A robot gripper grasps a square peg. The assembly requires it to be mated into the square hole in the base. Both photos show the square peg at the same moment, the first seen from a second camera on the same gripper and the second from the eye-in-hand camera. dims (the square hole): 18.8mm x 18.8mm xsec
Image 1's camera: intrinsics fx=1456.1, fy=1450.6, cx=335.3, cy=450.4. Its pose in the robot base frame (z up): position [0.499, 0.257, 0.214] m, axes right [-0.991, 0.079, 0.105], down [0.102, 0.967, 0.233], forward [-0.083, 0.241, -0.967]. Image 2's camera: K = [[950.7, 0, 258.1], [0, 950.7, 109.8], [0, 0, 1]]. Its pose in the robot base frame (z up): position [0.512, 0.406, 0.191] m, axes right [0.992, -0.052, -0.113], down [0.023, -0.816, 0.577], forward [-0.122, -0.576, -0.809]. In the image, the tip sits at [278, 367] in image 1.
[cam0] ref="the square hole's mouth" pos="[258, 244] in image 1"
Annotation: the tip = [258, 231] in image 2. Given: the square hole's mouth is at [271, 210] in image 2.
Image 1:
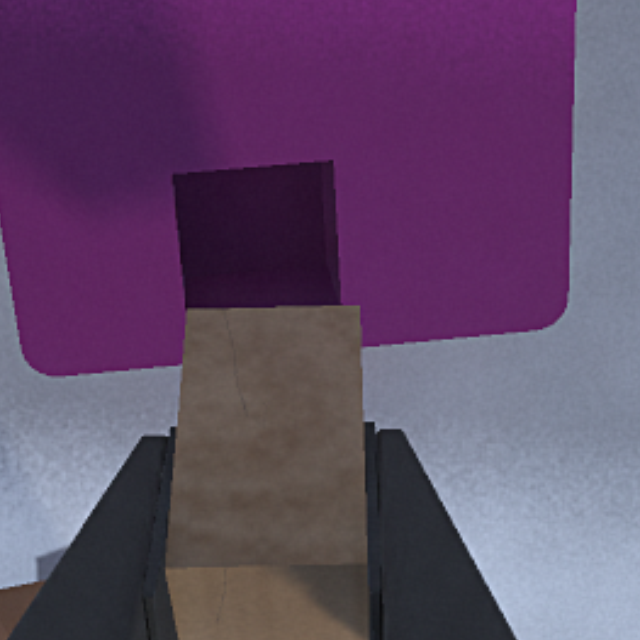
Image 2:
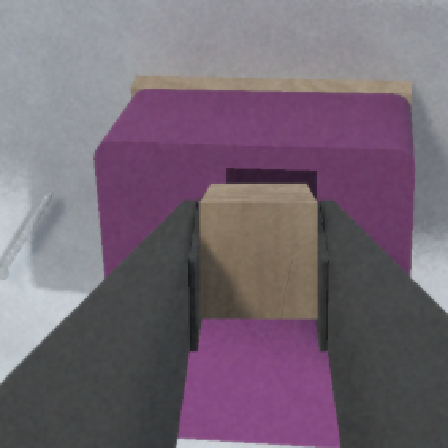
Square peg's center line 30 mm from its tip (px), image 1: [272, 595]
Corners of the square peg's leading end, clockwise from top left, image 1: [186, 309], [360, 305], [362, 421], [203, 425]
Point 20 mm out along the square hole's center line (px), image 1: [272, 307]
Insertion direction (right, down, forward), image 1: [-0.12, -0.46, 0.88]
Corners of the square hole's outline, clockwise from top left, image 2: [226, 167], [316, 170], [316, 251], [229, 247]
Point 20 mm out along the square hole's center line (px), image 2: [260, 257]
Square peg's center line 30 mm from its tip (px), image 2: [258, 257]
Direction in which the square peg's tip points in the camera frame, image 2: [0.00, -0.01, 1.00]
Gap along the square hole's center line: 21.4 mm
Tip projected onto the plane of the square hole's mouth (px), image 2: [271, 182]
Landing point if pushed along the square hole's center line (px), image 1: [263, 294]

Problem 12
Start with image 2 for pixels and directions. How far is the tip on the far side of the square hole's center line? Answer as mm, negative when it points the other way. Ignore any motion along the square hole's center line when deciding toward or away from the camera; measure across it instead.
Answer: -6.3

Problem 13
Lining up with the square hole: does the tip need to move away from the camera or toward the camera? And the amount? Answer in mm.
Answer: Away, 6.3 mm

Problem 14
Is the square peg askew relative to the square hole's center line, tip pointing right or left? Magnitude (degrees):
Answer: Left, 2°

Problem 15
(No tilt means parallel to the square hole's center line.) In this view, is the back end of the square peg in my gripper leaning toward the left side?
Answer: No

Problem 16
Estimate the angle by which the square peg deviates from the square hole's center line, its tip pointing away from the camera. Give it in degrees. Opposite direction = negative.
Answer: 22

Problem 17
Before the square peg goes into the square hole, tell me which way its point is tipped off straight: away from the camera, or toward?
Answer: Away

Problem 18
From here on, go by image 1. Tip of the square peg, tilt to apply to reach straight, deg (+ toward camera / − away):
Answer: -20°

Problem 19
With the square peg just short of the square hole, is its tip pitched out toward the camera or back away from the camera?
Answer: Out toward the camera
